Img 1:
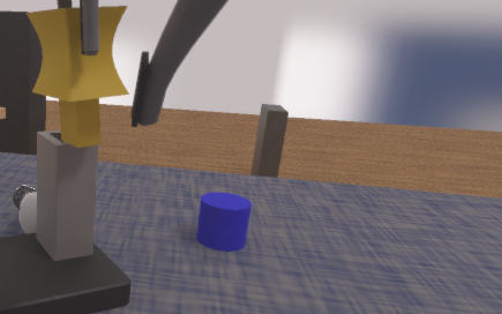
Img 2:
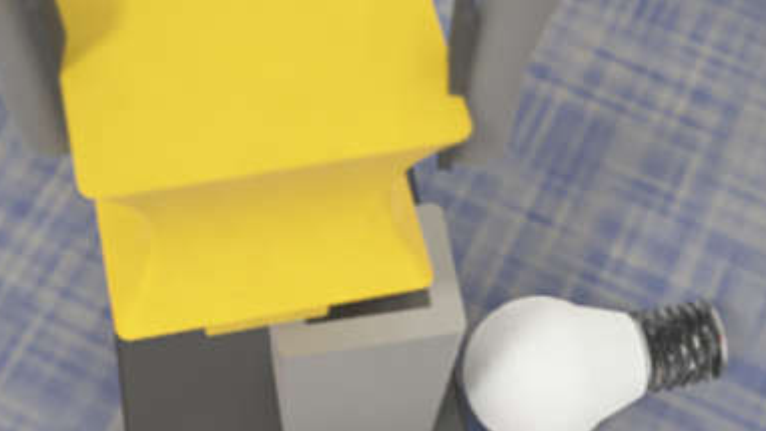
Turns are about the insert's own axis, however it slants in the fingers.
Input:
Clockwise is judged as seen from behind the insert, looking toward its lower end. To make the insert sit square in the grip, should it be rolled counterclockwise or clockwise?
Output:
Clockwise
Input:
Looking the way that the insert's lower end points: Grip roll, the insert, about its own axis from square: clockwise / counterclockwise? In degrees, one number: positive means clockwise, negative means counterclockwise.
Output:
-14
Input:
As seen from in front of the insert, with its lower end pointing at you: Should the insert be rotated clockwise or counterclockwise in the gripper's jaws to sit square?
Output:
Counterclockwise
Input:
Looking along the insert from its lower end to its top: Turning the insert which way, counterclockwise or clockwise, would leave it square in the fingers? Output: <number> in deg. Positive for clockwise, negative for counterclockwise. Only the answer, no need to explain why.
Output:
-14
